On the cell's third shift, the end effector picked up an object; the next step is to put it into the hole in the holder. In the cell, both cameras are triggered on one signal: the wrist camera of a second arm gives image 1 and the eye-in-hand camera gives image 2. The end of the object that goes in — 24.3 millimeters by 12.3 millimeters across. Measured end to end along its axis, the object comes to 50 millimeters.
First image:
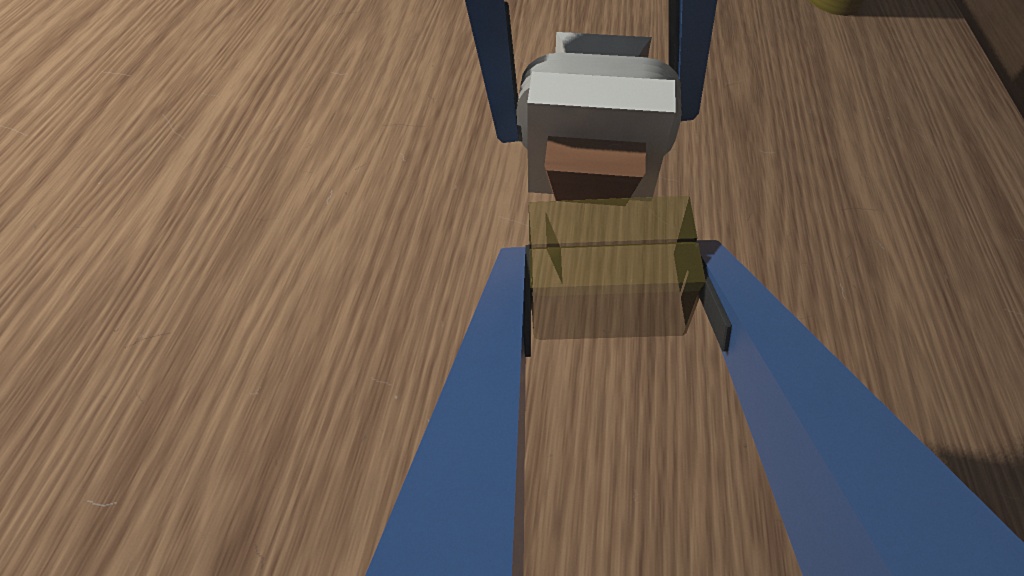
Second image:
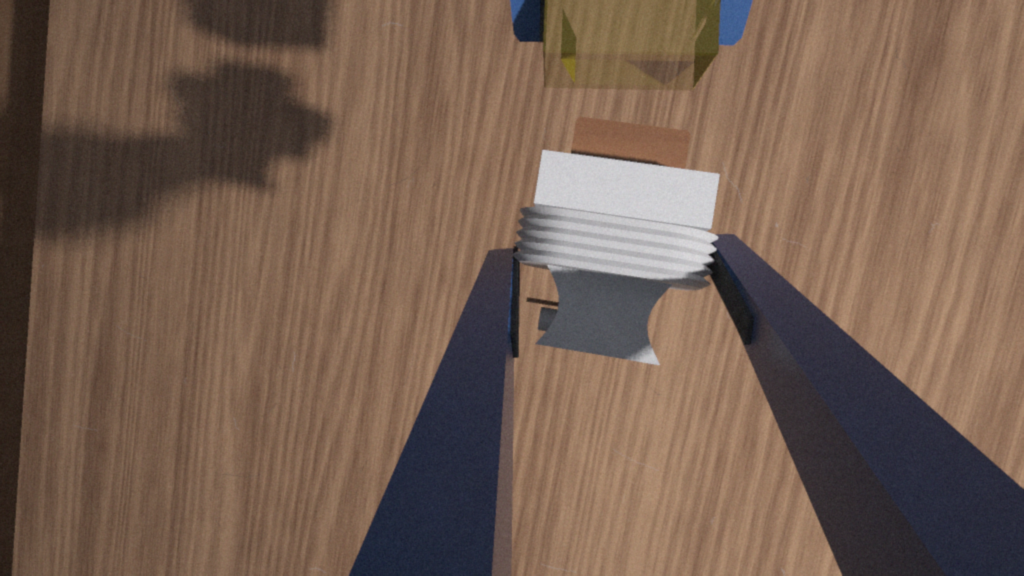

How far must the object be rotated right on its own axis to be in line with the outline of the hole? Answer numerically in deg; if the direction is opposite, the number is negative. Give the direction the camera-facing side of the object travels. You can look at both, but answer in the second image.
2

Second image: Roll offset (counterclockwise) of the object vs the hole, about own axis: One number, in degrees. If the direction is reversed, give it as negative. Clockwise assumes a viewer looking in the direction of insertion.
2

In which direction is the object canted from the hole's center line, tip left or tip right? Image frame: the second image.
Right

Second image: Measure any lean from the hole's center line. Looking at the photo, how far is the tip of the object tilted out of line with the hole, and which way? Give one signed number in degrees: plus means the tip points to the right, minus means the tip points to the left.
7°

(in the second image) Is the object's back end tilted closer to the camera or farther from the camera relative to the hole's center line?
Closer

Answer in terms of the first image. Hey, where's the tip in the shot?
x=592, y=189

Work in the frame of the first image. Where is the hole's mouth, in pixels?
x=605, y=228

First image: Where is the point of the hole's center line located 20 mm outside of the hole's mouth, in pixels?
x=599, y=164

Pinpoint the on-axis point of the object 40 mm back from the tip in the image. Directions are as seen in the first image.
x=599, y=77

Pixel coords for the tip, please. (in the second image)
x=630, y=131

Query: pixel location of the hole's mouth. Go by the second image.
x=623, y=73

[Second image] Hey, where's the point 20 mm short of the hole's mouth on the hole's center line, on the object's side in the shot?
x=619, y=163

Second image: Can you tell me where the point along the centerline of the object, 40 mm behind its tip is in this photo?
x=602, y=308

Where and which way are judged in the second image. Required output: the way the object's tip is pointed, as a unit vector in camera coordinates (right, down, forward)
[0.16, -0.99, 0.02]

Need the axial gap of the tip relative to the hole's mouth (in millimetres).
12.7 mm

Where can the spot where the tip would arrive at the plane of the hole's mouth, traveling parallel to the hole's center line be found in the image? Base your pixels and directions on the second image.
x=633, y=74

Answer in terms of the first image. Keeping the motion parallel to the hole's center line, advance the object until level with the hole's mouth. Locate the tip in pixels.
x=595, y=230

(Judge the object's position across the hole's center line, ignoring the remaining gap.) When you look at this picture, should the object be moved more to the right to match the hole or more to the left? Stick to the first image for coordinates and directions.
right
